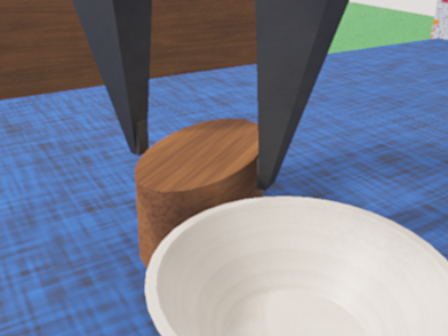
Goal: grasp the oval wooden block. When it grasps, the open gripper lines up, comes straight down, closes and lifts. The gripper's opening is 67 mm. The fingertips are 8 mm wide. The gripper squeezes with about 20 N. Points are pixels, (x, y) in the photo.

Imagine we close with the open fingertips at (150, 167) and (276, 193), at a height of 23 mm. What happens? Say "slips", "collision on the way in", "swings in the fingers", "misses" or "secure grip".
secure grip
